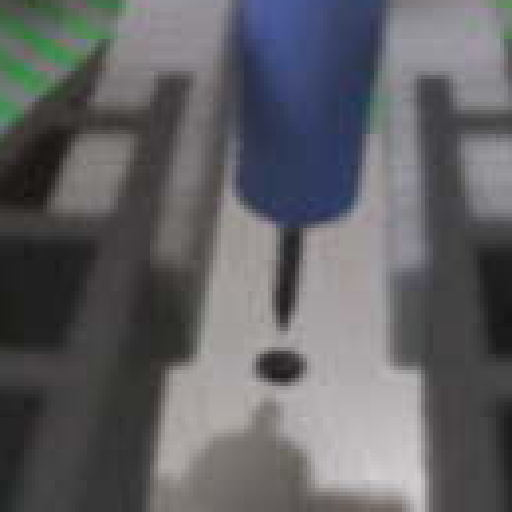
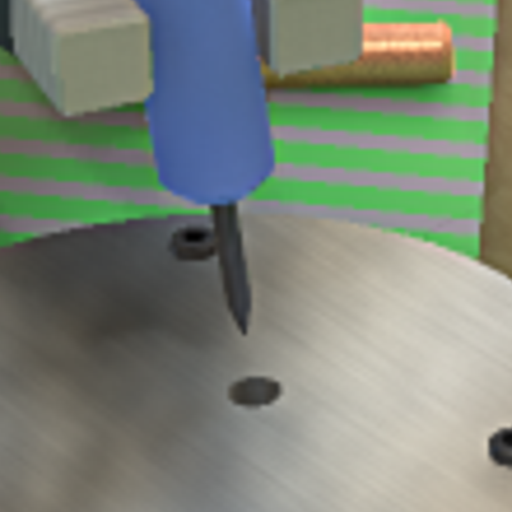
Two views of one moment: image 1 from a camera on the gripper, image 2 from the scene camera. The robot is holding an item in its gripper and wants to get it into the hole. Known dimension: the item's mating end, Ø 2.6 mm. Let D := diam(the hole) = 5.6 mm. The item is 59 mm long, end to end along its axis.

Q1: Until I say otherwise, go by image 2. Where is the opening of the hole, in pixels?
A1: (254, 391)
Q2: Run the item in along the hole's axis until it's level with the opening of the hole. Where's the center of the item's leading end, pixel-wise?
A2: (249, 385)
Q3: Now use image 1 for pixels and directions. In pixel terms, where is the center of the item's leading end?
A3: (281, 333)
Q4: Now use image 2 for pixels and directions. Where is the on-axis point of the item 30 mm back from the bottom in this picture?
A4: (200, 69)
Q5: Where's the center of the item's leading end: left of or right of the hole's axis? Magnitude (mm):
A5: Left, 0.5 mm
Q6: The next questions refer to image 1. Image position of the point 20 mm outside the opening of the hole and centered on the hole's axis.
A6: (284, 216)
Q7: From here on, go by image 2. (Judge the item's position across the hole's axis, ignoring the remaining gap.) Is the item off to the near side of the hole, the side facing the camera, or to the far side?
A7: far
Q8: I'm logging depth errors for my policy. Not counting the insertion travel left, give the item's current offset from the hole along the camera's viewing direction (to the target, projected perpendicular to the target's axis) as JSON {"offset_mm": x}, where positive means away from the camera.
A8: {"offset_mm": 1.2}
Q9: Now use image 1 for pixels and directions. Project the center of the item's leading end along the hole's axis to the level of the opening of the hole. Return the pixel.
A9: (280, 375)
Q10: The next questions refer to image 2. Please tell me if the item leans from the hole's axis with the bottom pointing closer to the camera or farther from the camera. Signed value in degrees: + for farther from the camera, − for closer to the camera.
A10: -1
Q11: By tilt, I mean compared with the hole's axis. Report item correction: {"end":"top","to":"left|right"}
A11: {"end":"top","to":"right"}
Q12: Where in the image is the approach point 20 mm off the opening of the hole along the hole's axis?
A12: (239, 220)
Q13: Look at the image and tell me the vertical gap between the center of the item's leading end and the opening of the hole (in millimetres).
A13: 6.1 mm
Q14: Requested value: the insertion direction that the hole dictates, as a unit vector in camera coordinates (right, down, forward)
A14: [0.01, 0.81, 0.59]
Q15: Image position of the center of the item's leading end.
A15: (244, 335)
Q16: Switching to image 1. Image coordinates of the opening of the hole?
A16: (280, 366)
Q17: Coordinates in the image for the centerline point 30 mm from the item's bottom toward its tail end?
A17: (307, 88)
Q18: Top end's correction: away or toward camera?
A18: away
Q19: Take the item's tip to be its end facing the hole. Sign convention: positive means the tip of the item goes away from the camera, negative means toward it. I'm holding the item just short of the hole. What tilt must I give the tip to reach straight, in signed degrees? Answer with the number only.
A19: -2
